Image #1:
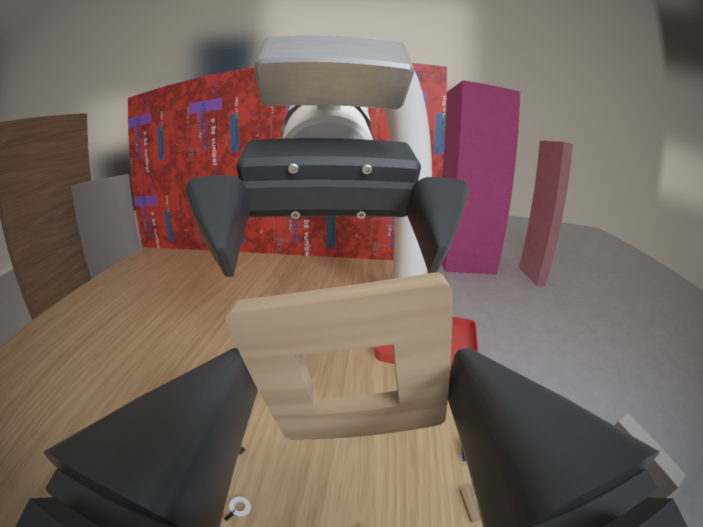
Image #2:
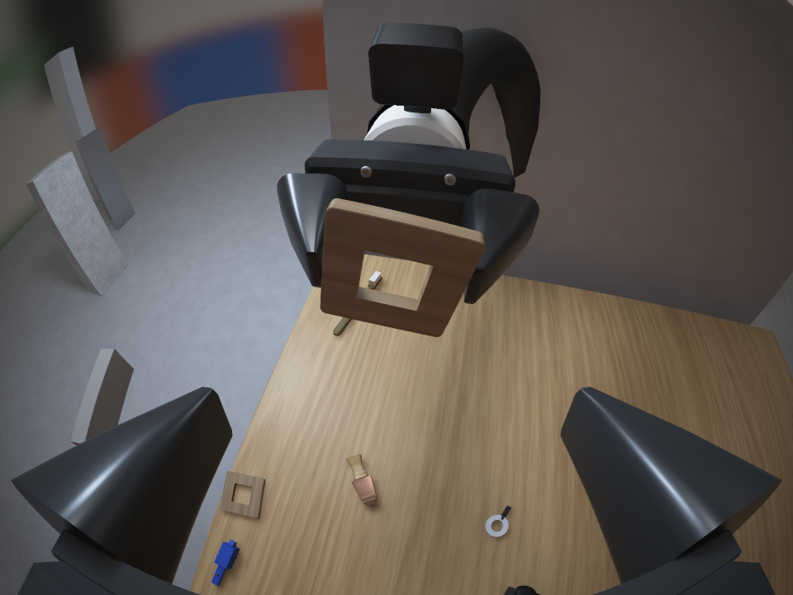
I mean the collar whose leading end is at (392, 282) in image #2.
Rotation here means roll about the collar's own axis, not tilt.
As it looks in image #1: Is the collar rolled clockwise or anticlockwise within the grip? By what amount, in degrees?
9° anticlockwise

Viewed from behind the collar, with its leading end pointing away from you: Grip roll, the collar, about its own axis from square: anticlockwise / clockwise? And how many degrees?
9° anticlockwise

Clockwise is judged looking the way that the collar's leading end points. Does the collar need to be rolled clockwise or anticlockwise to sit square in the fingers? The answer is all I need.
clockwise

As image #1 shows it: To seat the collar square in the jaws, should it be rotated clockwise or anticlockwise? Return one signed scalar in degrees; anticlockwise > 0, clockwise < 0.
-9
